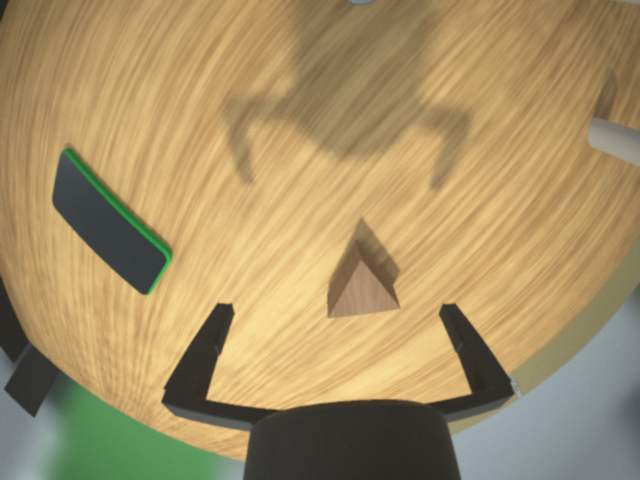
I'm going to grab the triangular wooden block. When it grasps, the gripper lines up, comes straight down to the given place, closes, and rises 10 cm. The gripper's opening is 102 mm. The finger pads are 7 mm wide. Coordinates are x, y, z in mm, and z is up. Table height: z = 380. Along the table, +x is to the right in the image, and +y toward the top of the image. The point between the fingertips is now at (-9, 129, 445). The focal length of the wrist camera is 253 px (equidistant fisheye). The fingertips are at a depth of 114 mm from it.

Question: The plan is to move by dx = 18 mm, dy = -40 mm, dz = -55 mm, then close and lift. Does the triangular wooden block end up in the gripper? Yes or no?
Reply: Yes

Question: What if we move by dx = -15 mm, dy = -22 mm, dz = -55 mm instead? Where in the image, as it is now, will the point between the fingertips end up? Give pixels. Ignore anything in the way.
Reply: (311, 278)

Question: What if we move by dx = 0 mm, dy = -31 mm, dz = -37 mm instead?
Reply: (334, 305)

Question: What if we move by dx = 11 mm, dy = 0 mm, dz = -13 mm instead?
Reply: (361, 294)

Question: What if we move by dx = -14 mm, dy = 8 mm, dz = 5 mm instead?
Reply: (308, 309)

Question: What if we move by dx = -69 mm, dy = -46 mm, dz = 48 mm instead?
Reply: (204, 428)

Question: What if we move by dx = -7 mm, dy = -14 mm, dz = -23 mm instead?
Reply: (325, 300)

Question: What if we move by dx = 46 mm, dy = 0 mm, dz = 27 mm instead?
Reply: (450, 350)

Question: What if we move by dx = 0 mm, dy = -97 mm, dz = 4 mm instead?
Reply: (332, 404)
